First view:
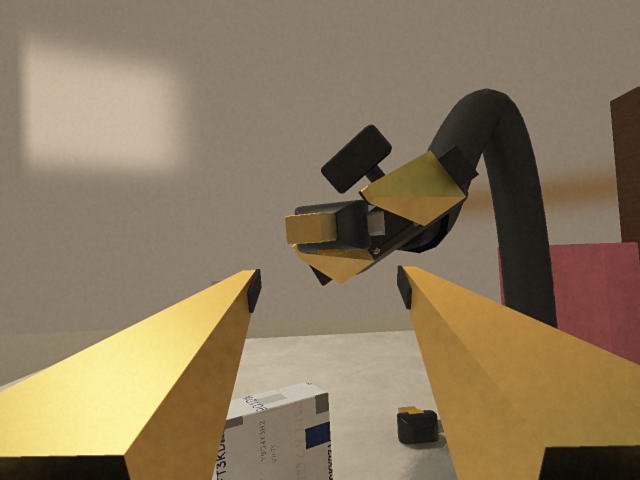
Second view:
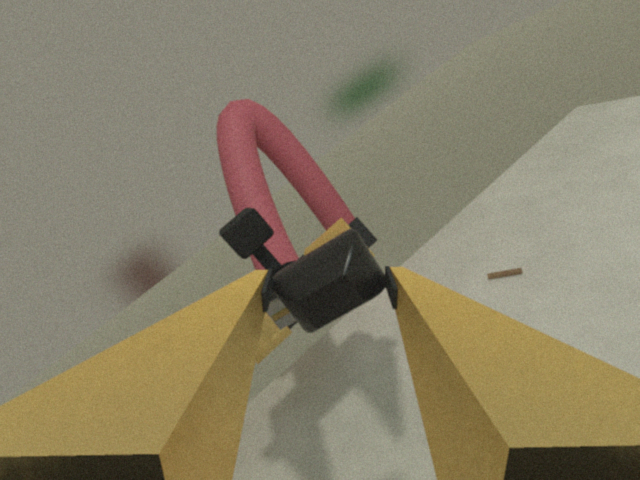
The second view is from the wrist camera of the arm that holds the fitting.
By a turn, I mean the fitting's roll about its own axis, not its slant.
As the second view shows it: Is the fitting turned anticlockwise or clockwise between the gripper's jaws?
anticlockwise

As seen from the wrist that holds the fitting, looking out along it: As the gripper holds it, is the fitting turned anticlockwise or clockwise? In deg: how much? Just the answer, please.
31.2 degrees anticlockwise
